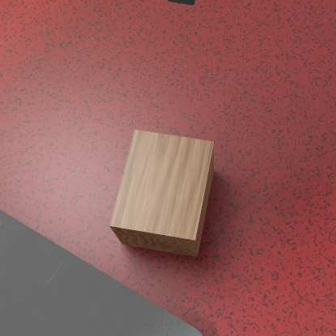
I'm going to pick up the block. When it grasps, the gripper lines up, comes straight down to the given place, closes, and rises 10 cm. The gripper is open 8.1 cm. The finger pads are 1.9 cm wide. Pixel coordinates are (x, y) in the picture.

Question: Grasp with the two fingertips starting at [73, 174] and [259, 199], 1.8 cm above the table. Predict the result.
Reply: It's held firmly, and lifts cleanly.
